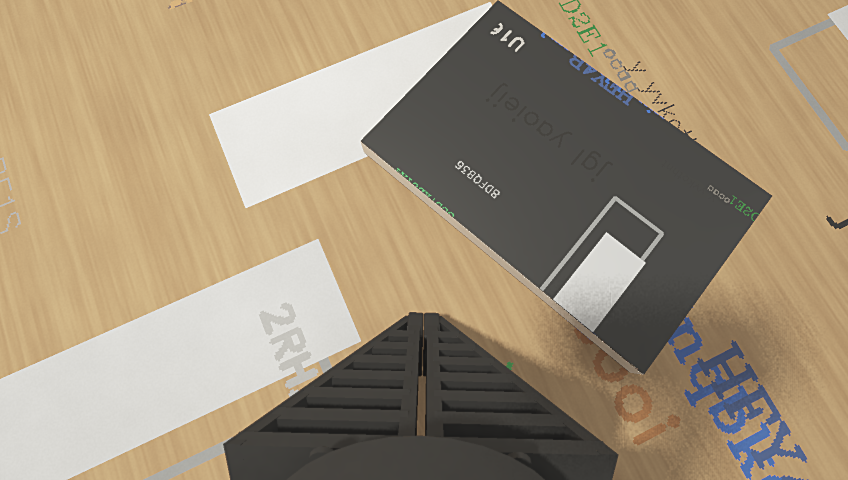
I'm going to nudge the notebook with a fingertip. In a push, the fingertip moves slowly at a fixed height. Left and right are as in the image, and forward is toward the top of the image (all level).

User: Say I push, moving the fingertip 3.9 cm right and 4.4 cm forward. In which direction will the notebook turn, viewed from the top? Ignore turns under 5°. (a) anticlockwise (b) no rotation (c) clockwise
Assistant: b

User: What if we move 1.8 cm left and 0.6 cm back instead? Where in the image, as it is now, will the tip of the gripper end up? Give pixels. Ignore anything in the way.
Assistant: (370, 348)

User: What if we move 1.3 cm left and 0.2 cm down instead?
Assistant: (386, 331)

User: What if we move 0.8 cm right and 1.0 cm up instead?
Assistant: (446, 331)

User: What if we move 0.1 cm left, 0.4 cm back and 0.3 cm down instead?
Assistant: (421, 344)

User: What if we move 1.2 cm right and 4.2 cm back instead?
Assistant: (459, 461)

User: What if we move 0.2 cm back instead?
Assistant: (423, 338)
